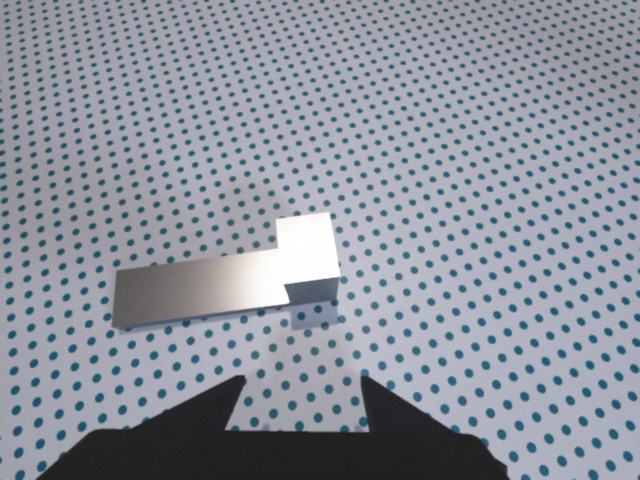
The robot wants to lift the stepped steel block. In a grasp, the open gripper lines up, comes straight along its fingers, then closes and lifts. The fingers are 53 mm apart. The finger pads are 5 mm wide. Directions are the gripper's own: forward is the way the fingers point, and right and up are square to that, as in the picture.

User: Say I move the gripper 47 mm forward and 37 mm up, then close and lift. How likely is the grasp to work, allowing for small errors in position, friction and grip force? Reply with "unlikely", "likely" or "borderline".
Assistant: borderline
